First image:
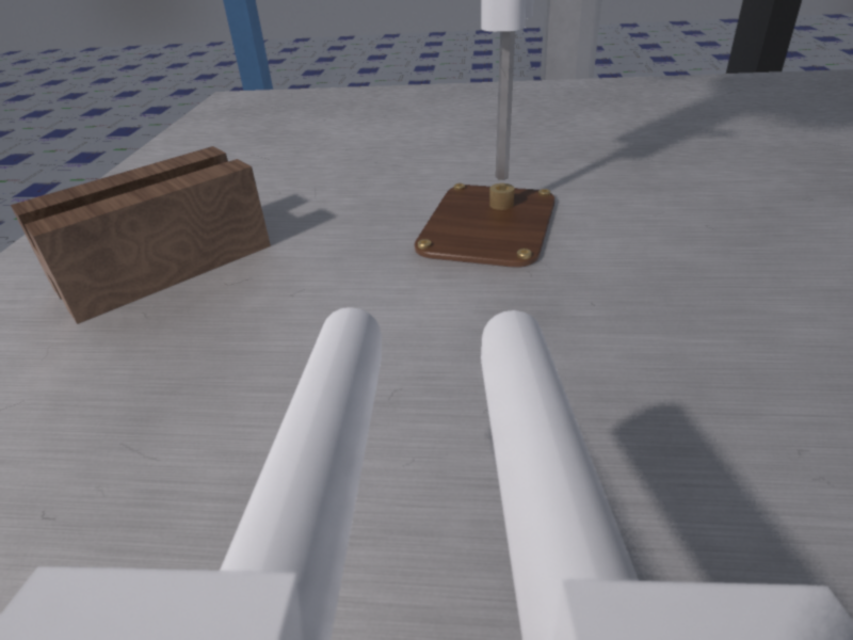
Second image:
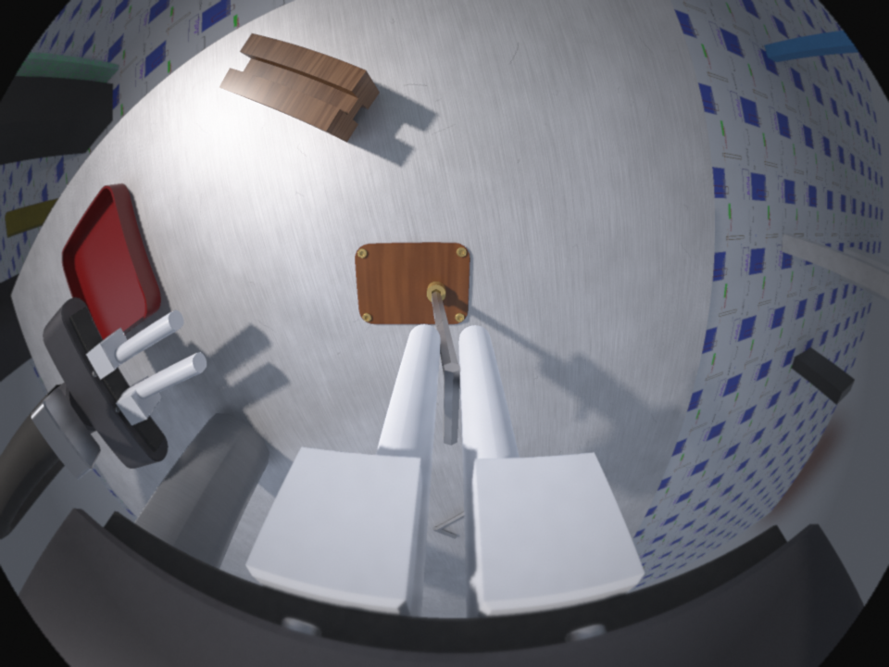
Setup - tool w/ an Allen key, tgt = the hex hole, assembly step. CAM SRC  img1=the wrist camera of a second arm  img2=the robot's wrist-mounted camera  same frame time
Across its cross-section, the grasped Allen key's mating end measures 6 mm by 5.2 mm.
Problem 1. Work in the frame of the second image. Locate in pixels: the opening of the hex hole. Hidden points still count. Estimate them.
[436, 294]

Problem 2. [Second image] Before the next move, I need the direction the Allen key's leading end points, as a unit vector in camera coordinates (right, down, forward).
[-0.09, -0.42, 0.91]

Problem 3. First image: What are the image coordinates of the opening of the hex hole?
[502, 187]

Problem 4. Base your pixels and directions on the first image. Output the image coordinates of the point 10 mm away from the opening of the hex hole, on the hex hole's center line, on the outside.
[502, 166]

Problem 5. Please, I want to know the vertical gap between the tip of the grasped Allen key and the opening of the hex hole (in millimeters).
4.6 mm

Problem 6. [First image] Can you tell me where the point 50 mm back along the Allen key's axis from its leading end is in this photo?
[506, 57]

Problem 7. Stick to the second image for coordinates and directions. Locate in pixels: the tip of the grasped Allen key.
[435, 296]

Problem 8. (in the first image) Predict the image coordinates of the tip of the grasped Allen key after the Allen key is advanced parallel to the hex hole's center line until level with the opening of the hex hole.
[501, 187]

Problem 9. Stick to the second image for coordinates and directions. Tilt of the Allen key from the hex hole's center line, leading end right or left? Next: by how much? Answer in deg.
left, 4.3°

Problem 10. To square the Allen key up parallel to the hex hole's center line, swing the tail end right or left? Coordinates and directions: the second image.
left

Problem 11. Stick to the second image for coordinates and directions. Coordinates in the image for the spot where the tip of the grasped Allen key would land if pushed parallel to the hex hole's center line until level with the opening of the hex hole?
[436, 293]

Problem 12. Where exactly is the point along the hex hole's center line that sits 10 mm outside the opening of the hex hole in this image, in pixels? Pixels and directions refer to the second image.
[435, 299]

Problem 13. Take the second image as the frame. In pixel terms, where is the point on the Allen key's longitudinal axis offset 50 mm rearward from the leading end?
[443, 332]

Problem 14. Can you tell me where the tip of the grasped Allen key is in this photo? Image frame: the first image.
[501, 178]

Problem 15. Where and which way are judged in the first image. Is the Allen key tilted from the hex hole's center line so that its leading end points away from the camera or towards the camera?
towards

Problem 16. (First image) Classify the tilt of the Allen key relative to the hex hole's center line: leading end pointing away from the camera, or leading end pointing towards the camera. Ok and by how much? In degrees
towards, 4.2°
